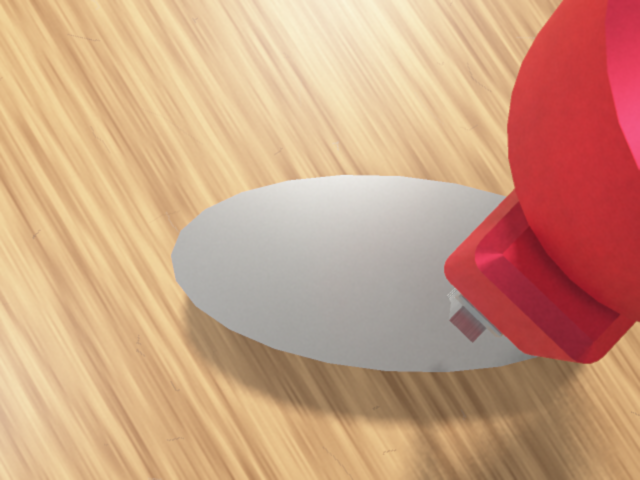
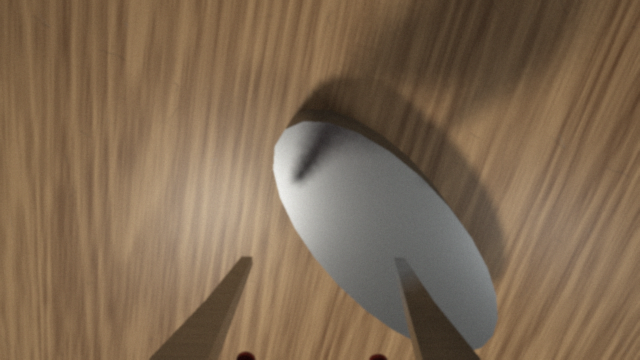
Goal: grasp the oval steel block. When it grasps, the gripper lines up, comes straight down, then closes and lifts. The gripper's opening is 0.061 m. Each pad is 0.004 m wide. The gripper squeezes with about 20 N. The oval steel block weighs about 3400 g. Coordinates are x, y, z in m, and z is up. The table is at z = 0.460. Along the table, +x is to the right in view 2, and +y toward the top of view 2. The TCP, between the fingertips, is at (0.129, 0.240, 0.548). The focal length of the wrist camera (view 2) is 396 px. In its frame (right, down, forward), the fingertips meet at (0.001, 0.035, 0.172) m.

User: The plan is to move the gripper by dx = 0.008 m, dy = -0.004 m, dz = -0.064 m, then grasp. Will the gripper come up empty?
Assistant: Yes.

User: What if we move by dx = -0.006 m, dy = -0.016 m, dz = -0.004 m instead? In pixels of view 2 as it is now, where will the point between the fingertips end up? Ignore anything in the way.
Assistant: (308, 286)

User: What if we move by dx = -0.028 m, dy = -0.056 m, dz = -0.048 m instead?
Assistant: (278, 300)

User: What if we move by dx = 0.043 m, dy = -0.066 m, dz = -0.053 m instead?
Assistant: (396, 312)

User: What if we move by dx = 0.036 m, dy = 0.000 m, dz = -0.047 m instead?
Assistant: (391, 217)

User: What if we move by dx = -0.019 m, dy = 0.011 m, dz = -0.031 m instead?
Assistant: (286, 208)

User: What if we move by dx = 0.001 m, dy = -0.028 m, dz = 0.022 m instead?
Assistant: (322, 349)
